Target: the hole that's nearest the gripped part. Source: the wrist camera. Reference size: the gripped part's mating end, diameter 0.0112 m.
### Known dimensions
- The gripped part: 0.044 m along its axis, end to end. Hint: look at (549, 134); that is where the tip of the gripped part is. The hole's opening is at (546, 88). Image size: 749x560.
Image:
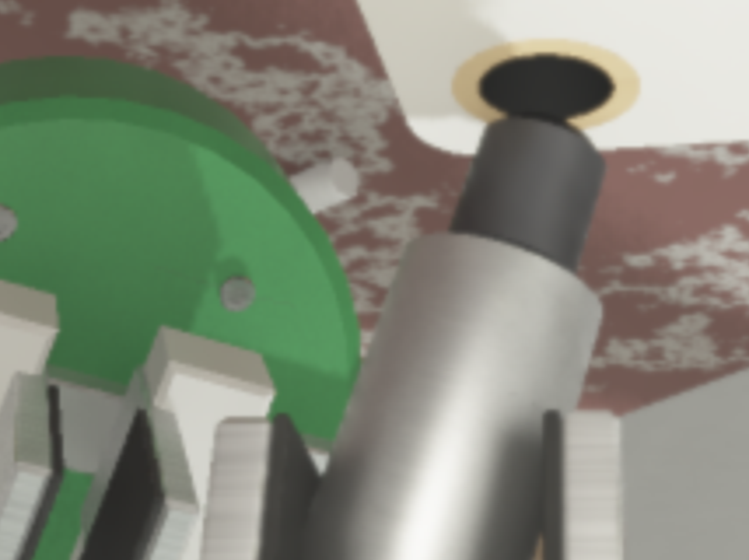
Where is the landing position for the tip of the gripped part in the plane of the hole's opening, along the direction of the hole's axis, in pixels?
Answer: (549, 112)
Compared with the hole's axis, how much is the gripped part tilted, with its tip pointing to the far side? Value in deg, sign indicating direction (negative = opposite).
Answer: -2
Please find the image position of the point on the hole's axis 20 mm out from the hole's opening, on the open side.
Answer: (547, 313)
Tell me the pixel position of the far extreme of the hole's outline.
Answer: (546, 121)
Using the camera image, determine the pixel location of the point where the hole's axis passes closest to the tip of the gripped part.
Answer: (546, 110)
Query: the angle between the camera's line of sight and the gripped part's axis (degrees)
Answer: 65
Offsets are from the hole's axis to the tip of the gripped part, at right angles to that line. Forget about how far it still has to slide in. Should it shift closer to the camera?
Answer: Yes
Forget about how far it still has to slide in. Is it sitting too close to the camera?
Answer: No
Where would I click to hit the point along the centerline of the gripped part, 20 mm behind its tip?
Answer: (479, 352)
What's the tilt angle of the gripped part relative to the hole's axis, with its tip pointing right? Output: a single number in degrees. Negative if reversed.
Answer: 16
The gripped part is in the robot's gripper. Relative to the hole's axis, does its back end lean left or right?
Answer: Left
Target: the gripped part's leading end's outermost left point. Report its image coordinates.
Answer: (506, 123)
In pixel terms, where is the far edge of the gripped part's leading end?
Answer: (549, 154)
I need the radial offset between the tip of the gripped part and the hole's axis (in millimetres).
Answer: 4
